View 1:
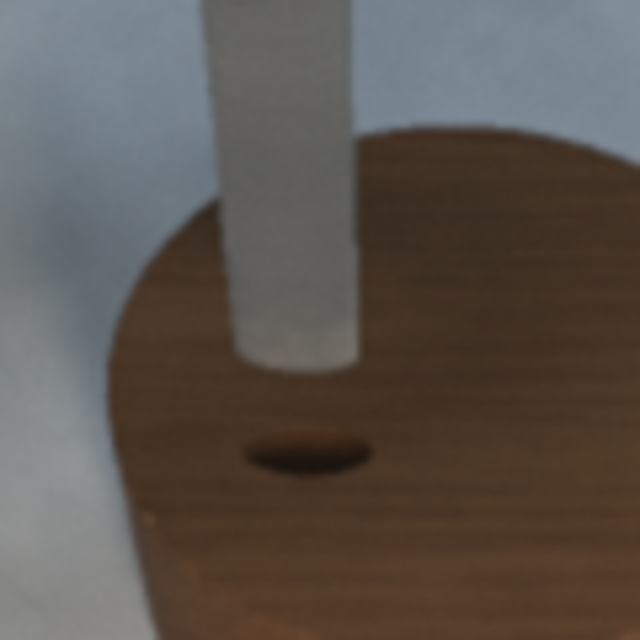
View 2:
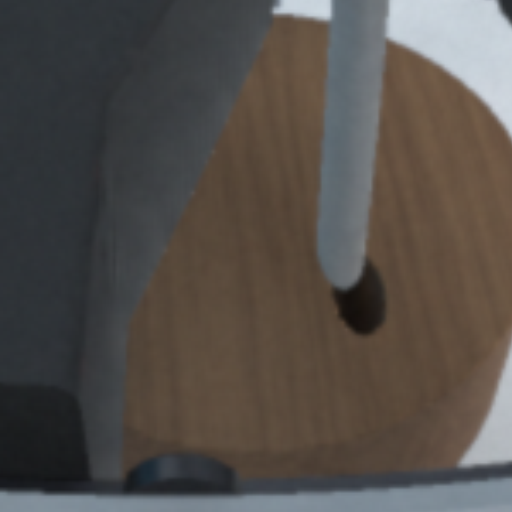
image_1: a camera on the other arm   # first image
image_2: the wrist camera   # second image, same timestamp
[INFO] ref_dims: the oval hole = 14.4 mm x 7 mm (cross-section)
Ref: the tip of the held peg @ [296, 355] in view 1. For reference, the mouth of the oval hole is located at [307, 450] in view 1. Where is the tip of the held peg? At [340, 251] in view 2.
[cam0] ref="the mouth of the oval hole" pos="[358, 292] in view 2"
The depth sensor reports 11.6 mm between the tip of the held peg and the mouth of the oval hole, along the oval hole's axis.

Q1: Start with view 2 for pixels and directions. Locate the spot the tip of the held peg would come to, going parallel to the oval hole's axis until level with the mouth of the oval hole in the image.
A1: [334, 298]
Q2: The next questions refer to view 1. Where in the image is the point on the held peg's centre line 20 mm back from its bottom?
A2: [287, 209]
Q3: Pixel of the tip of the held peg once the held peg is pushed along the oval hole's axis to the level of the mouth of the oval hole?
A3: [302, 427]
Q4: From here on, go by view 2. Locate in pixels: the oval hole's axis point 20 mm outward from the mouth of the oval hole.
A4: [369, 206]
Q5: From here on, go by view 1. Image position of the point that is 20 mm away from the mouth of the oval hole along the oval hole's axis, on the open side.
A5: [298, 321]
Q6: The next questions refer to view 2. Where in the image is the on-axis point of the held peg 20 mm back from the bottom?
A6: [348, 154]
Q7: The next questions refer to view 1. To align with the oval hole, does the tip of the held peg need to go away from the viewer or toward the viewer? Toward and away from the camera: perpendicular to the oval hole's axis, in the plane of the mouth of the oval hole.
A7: toward
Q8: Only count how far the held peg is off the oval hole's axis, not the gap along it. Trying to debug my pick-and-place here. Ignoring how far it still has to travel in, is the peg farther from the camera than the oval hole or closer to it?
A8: Farther
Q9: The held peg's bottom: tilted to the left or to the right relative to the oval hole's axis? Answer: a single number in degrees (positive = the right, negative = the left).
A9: -1
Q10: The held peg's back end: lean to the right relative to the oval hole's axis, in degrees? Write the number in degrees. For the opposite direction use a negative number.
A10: 1
